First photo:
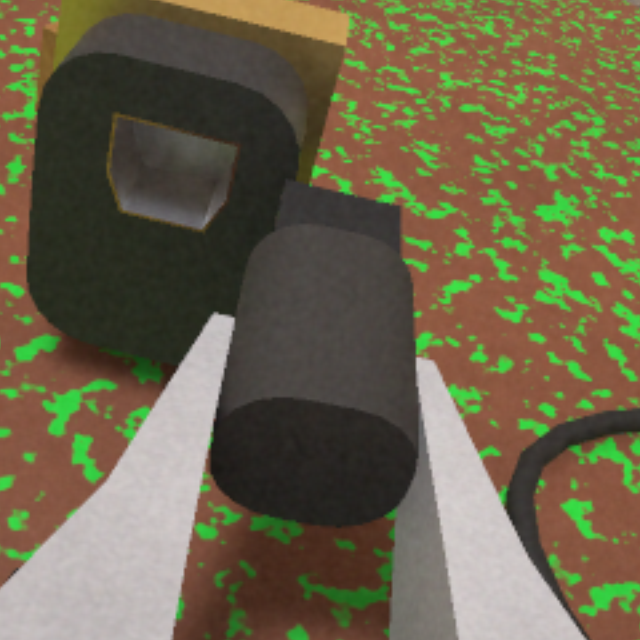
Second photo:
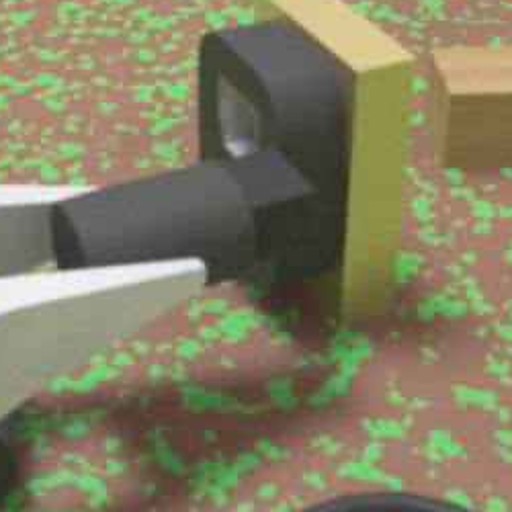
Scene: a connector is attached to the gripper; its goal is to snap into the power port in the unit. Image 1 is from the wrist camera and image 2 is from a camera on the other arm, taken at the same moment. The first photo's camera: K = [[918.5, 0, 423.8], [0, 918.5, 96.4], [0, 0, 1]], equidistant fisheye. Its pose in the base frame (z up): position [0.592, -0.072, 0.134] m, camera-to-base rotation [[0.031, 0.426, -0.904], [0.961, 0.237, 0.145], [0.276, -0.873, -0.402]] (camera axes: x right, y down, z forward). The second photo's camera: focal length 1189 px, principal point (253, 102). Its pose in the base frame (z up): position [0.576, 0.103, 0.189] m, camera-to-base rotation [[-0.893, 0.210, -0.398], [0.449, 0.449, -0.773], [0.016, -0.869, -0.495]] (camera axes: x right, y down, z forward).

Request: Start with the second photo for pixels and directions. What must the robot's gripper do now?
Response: Shift the connector 16.5 mm toward the top of the picture and 18.3 mm to the far side. Then push it straight in.
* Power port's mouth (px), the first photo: (168, 176)
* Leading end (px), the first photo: (331, 232)
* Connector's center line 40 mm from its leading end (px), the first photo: (314, 435)
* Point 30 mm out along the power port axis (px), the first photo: (116, 308)
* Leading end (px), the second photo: (293, 199)
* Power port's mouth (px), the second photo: (238, 127)
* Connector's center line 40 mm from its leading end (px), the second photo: (96, 254)
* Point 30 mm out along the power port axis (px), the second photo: (100, 161)
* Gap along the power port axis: 0.2 mm
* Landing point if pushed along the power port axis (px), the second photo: (294, 199)
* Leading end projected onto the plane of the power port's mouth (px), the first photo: (331, 231)
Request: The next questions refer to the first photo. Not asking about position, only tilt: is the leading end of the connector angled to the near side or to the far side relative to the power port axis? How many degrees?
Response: 0 deg
